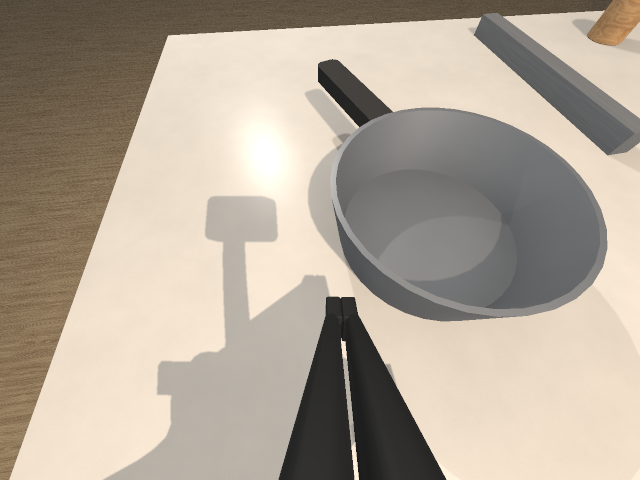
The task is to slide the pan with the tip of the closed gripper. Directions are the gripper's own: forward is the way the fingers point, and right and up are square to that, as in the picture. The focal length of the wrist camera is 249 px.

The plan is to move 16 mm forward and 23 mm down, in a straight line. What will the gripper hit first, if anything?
Nothing
